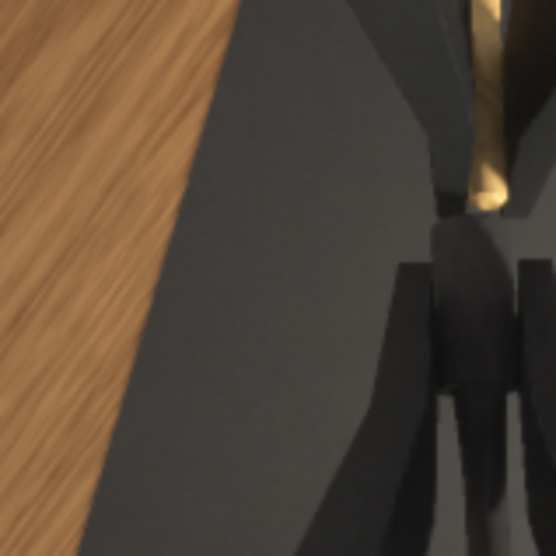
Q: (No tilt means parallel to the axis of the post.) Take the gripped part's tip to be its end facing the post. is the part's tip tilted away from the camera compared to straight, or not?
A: yes

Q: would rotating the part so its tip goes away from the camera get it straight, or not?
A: no

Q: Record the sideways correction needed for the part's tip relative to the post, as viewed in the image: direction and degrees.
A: Right, 1.9°

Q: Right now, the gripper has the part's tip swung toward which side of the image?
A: Left

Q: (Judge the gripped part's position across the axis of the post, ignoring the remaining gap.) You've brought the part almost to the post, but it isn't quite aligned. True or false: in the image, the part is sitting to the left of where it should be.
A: True
